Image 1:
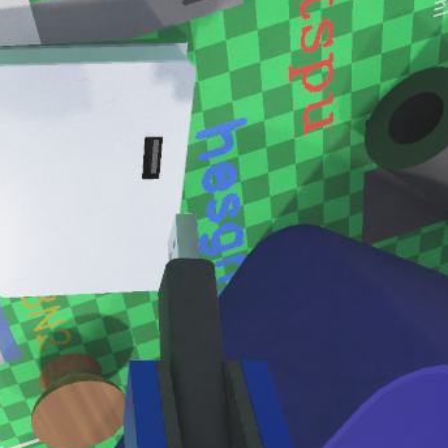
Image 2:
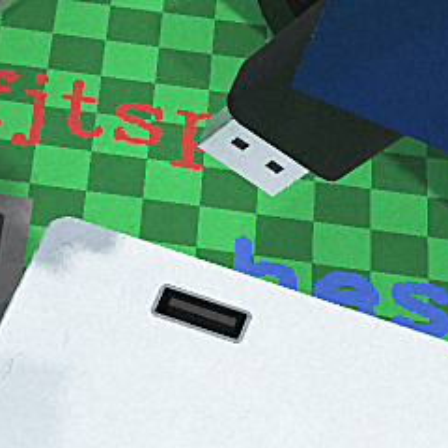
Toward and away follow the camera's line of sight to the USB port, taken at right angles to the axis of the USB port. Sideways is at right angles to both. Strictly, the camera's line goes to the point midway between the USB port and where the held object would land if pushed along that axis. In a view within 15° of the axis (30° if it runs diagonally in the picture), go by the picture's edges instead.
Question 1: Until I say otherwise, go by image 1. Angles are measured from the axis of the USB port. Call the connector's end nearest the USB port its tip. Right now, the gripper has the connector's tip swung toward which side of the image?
Right

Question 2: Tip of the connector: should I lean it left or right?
Left.

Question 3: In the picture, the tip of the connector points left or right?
right

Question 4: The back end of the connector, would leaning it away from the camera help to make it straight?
No

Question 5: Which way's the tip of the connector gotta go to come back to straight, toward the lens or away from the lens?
Away

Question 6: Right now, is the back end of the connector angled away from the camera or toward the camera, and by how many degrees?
Away from the camera, 21 degrees

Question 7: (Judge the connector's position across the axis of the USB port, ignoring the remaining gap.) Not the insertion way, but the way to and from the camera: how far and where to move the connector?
1 mm closer to the camera

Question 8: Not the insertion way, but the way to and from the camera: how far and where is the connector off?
1 mm too far from the camera

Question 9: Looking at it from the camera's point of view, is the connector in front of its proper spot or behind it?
behind
